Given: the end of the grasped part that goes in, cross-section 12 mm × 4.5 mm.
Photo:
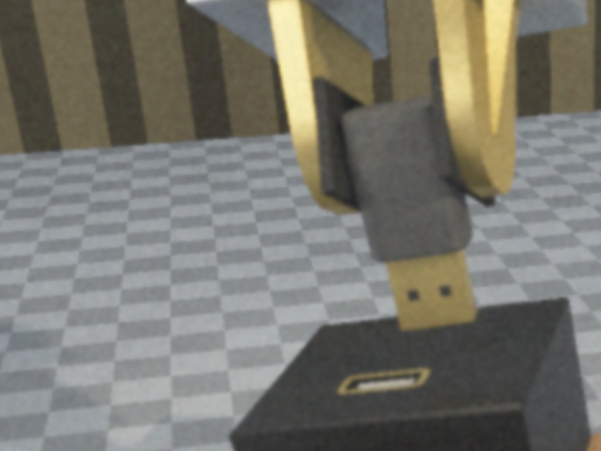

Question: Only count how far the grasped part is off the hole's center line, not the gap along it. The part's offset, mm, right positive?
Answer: 11.0 mm
